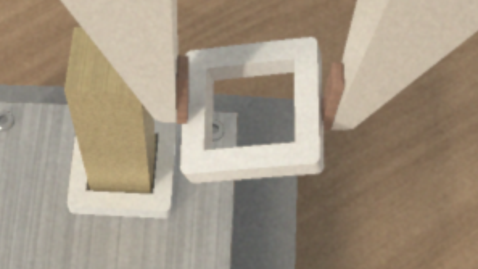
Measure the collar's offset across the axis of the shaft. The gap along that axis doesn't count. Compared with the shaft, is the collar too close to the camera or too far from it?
Too close

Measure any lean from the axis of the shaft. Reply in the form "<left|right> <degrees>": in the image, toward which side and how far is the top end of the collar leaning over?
left 18

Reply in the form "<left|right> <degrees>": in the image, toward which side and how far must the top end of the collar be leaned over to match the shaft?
right 18

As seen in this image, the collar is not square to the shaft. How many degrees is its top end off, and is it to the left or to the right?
18 degrees, to the left

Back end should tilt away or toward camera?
away

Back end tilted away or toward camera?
toward

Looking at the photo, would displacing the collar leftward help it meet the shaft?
Yes
